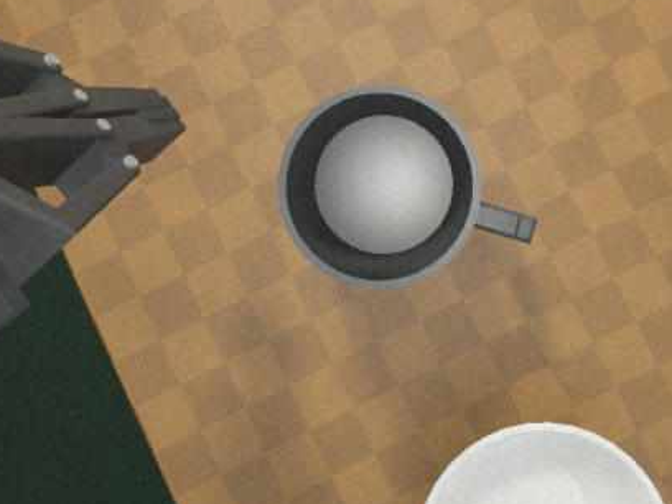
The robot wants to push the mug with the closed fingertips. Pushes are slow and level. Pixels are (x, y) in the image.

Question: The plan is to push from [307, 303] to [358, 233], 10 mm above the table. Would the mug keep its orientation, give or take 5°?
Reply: Yes

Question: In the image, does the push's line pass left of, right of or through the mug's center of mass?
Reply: Through it

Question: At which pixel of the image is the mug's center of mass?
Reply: [393, 188]

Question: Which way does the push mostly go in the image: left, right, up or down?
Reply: up
